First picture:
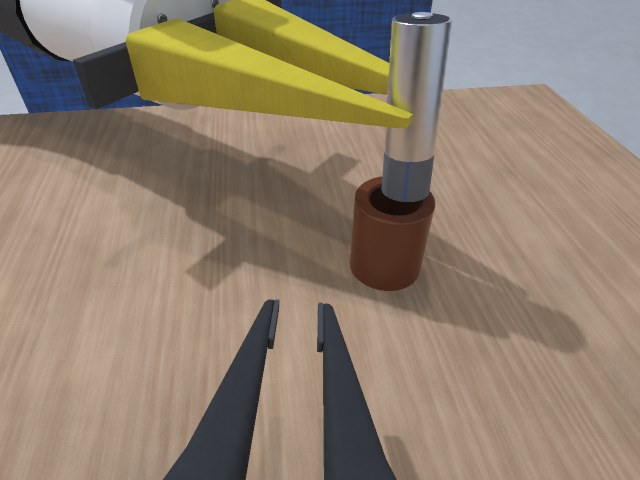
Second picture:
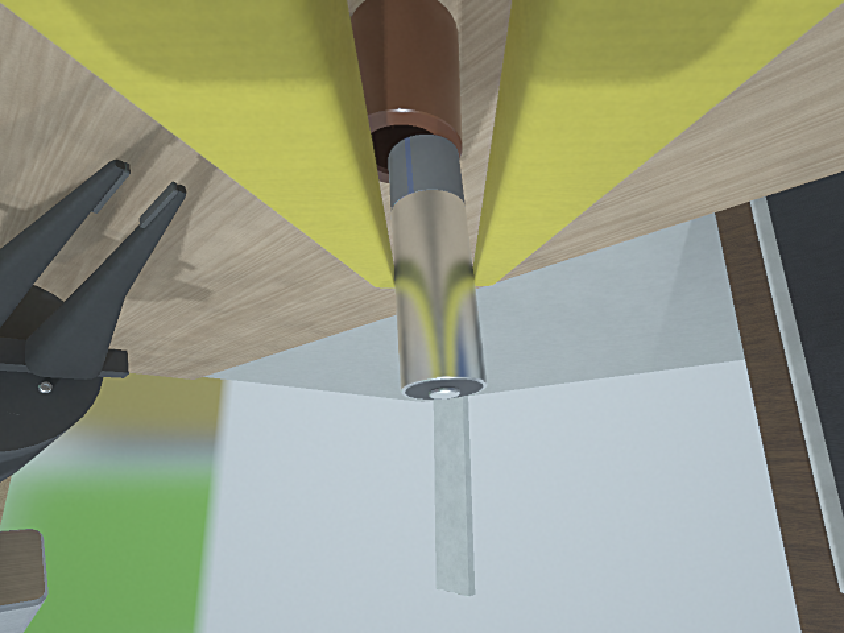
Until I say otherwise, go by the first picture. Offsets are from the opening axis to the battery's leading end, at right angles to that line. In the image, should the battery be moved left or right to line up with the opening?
Left
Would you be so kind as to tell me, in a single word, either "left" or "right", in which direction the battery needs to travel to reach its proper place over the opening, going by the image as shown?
left
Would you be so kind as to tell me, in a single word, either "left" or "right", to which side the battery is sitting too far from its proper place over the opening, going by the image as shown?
right
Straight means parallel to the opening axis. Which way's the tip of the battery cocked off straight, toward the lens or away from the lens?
Toward
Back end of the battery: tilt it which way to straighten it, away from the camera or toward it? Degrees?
Toward the camera, 5°
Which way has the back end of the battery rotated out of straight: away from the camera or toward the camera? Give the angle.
Away from the camera, 5°
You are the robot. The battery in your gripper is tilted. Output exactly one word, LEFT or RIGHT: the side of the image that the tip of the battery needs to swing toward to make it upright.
LEFT
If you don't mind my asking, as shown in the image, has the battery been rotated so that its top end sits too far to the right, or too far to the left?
Its top end sits 4° too far to the left.
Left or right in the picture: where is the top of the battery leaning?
Left
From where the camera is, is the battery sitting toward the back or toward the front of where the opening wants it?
back
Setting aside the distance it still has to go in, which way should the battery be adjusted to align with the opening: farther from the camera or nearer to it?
Nearer
